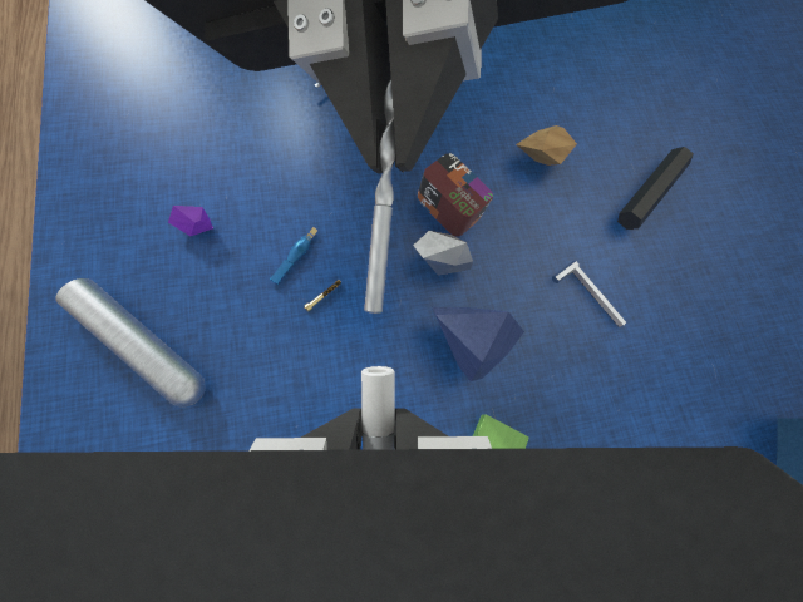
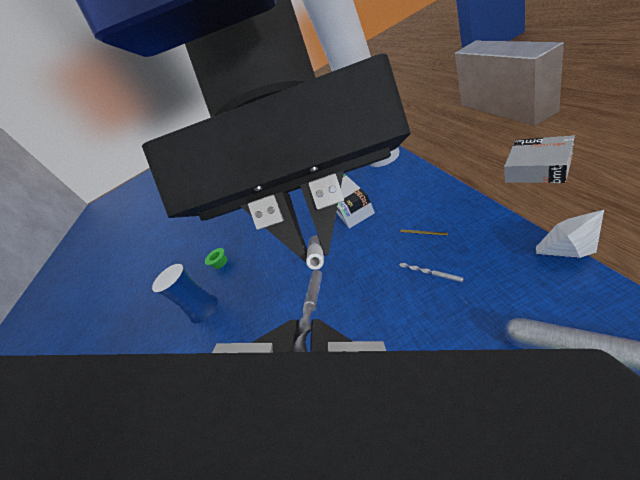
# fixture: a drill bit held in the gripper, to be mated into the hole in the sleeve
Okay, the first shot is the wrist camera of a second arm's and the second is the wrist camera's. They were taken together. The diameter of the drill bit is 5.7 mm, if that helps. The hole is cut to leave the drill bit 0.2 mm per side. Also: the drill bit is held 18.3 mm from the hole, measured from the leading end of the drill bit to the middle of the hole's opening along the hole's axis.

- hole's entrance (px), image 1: (377, 370)
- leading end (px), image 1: (373, 312)
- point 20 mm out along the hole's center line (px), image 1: (377, 307)
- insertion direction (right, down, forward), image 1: [0.00, 1.00, 0.08]
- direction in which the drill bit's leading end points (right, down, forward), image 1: [-0.10, 0.99, 0.07]
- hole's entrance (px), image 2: (314, 262)
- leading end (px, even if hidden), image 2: (317, 274)
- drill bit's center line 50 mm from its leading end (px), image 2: (304, 331)
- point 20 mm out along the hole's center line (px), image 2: (314, 275)
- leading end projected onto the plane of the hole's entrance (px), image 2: (317, 261)
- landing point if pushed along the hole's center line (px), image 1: (373, 370)
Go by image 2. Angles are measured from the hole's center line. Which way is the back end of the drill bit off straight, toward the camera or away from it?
Away from the camera, by 3°.
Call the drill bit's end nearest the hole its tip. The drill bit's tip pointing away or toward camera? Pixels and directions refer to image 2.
toward
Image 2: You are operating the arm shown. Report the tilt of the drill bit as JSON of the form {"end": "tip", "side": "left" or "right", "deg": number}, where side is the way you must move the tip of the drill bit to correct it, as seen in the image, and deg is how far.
{"end": "tip", "side": "left", "deg": 5}
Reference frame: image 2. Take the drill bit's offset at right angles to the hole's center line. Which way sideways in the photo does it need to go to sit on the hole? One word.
left
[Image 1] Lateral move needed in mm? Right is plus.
1 mm
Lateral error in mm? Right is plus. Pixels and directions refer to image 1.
-1 mm
